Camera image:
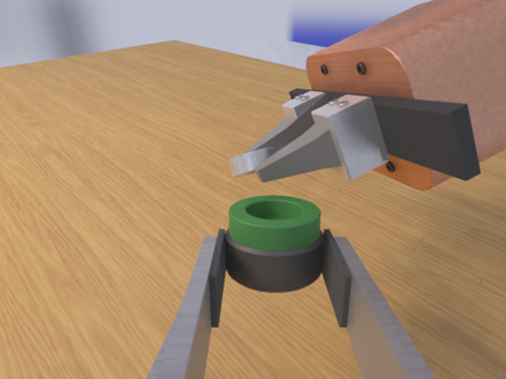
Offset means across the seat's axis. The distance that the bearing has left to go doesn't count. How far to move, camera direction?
27.6 mm toward the camera.

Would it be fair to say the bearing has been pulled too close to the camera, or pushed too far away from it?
pushed

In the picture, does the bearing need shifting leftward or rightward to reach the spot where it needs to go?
It needs shifting rightward.

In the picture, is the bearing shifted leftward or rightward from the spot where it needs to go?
It's shifted leftward.

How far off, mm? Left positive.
7.4 mm

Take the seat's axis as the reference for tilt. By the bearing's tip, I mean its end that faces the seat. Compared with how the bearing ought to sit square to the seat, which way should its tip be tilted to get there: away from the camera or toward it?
Away from the camera

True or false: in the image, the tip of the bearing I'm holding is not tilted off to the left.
True

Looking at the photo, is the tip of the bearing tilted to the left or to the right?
To the right.
